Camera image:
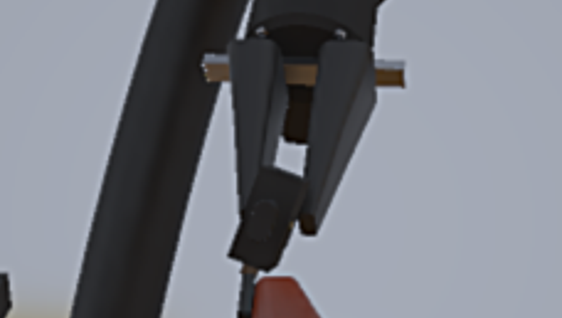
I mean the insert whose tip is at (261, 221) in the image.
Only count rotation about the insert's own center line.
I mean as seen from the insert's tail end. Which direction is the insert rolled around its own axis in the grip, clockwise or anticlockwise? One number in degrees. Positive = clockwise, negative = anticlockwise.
-18.6
